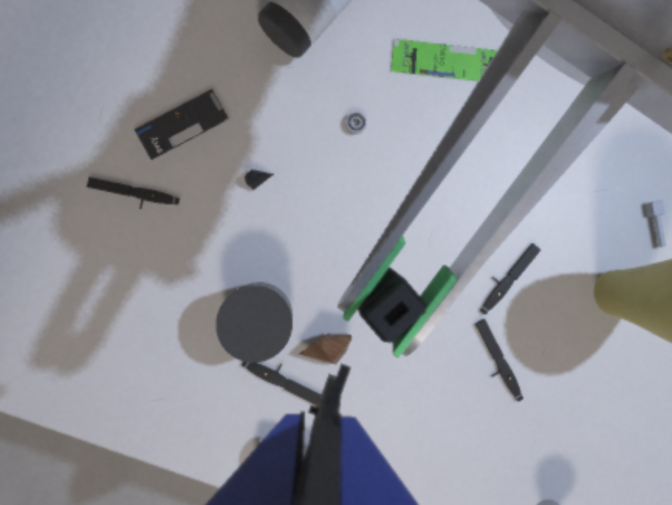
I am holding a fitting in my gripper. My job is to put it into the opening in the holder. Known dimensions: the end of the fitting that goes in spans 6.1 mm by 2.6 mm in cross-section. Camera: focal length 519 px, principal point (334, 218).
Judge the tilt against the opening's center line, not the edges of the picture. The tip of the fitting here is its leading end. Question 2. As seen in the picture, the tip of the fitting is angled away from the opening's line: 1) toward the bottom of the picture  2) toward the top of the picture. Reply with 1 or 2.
1
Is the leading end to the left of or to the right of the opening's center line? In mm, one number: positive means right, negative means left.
-18
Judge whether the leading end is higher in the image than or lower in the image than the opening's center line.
lower
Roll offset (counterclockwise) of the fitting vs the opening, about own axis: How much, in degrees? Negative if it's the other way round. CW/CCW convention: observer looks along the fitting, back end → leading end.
29
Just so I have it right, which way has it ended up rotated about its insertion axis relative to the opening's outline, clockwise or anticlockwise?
Anticlockwise
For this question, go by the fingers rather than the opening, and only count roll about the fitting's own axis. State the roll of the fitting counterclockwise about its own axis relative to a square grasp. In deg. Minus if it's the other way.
-17
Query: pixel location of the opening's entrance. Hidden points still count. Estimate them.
(396, 313)
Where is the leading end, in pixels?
(329, 385)
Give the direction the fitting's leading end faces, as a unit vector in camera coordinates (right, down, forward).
[0.03, 0.04, 1.00]
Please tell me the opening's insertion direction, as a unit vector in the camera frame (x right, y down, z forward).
[-0.01, 0.01, 1.00]
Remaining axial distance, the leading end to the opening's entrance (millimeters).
Unclear from nearly end-on: roughly 0 to 11 mm. A look from the side would help.
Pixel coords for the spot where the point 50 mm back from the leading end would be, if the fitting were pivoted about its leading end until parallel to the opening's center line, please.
(329, 482)
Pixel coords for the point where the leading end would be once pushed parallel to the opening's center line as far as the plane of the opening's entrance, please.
(329, 379)
